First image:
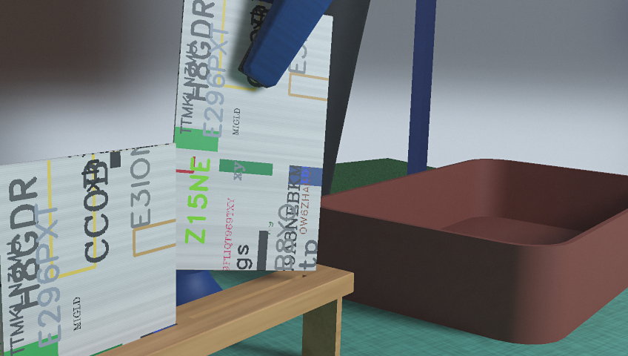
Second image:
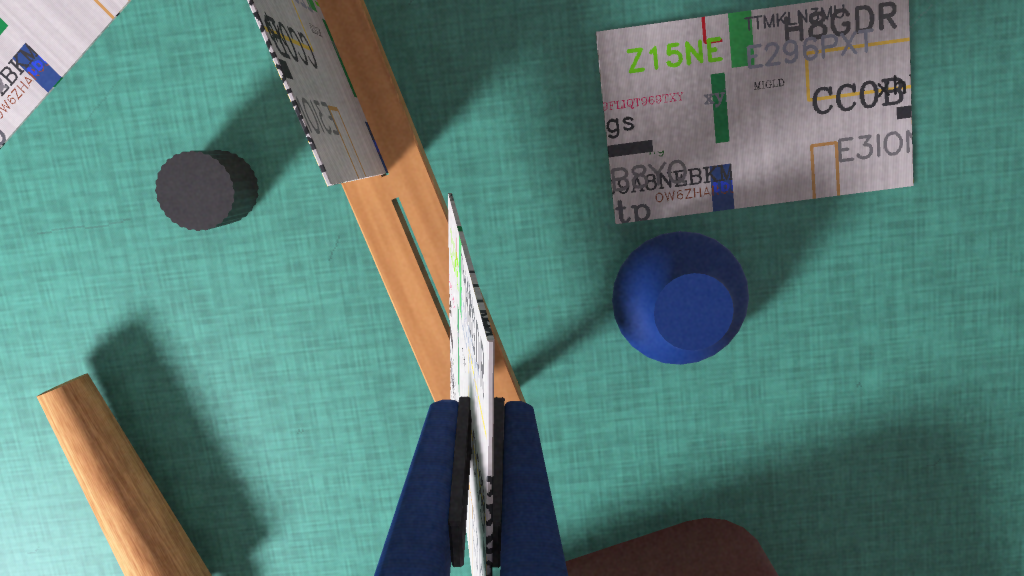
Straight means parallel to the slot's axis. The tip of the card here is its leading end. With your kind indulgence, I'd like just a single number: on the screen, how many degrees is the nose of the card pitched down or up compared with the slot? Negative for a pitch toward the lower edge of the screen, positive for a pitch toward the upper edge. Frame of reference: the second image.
+8°
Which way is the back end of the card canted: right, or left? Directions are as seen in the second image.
It's canted right.
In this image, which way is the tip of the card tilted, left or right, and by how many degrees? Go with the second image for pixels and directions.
Left, 9 degrees
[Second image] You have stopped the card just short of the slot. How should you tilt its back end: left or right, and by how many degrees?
Left, 9°
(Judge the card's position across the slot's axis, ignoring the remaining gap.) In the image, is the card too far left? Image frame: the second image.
No
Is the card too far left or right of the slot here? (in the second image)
right
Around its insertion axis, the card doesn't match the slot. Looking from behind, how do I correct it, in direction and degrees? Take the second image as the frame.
Counter-clockwise by 22°
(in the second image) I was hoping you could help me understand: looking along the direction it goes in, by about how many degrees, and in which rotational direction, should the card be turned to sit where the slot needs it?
22° counterclockwise
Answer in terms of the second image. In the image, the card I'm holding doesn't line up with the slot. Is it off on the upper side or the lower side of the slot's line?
upper
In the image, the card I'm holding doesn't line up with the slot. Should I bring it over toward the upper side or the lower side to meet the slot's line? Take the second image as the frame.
lower
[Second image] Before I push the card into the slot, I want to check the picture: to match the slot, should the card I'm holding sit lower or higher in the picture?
lower
